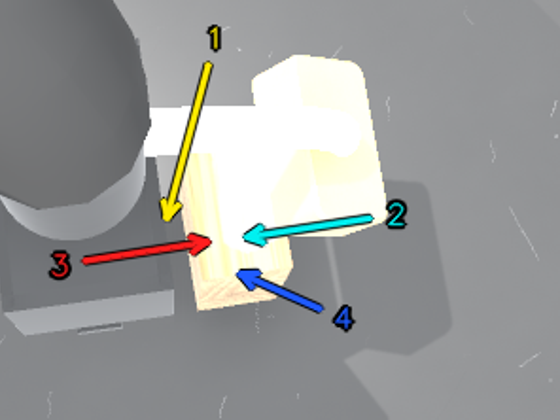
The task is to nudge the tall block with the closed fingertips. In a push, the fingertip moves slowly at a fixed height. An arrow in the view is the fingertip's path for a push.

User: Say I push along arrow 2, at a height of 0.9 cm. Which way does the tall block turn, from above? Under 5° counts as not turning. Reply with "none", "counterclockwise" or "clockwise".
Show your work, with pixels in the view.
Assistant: The push goes from (369, 218) to (247, 237).
In the view, it goes mostly left.
The center of mass is at (230, 225). Projected to the push's height, it's at (227, 240).
The push's line passes through the center of mass.
Pushing left, through the center of mass, slides it with almost no turn.
Answer: none
